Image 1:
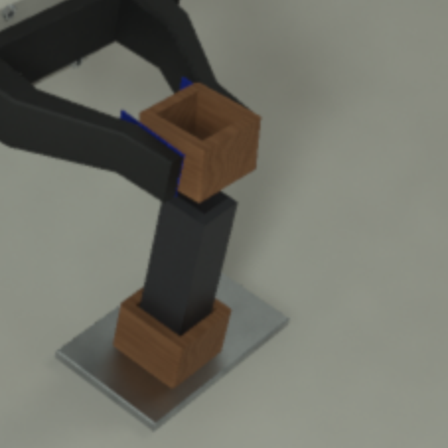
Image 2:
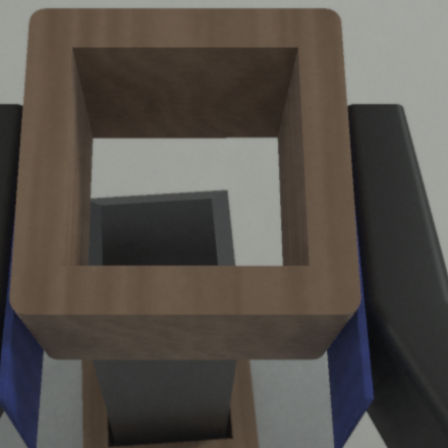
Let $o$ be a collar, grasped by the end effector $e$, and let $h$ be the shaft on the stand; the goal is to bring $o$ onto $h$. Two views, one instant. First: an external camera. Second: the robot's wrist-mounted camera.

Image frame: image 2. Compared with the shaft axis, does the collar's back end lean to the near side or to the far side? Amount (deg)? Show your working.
If it were straight, the collar would be seen about 26° from end-on
It's seen about 18° from end-on
Its back end leans 26 - 18 = 8° to the near side, so its lower end points to the far side
Final answer: Near side, 8°
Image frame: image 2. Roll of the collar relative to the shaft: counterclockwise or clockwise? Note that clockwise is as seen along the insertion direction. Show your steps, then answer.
Across its lower end, its midline runs from x=51, y=225 to x=319, y=225
Matched to the shaft, that would run from x=51, y=234 to x=318, y=217
So it's rolled about 4° clockwise
Final answer: Clockwise
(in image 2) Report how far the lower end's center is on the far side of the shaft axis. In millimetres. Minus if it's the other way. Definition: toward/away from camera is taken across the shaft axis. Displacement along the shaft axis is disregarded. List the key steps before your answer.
Image 2: lower end at x=185, y=225, shaft at x=159, y=252
Image 1: lower end at x=195, y=167, shaft at x=201, y=194
Let g be the gap along the axis, d the offset away from image 2's camera, and s the offset to the right in image 2
s ≈ 2.6 mm
In image 2 it looks 2.3 mm out along the axis: 0.41 g + 0.91 d - 0.03 s = 2.3
In image 1 it looks 7.4 mm out along the axis: 0.76 g - 0.35 d - 0.55 s = 7.4
Solving: g = 10.6 mm, d = -2.2 mm
Final answer: -2.2
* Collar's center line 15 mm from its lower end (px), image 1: x=199, y=124
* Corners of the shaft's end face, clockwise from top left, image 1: x=172, y=193, x=198, y=175, x=229, y=196, x=204, y=214
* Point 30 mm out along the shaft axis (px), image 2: x=150, y=90
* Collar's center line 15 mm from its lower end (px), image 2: x=185, y=165
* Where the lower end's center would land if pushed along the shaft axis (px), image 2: x=185, y=270
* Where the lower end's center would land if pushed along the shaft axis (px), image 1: x=189, y=194
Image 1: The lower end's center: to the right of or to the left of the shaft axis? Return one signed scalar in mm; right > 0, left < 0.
-3.2
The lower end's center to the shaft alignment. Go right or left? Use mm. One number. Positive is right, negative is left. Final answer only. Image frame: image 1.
3.2
